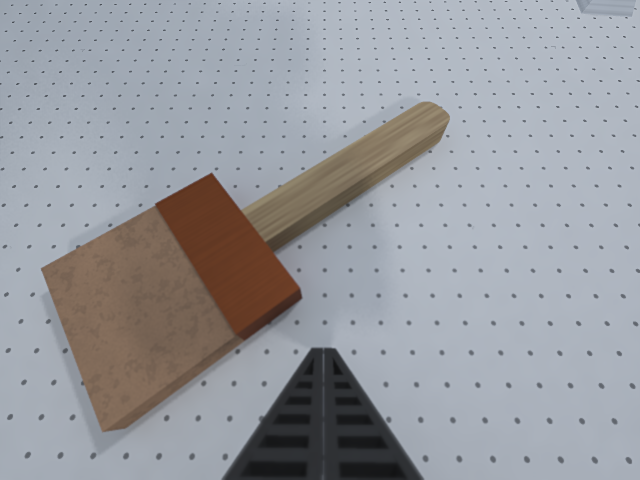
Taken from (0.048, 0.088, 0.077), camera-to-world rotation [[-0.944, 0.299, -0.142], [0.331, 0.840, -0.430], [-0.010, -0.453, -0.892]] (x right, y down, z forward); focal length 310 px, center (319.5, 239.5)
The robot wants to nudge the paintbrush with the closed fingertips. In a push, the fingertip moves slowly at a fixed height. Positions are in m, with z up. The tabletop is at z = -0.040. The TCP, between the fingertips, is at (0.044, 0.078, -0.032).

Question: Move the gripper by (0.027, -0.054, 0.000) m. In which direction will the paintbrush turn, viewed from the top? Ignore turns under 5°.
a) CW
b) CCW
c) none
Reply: a

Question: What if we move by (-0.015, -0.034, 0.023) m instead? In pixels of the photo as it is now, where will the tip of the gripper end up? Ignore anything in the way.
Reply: (331, 227)
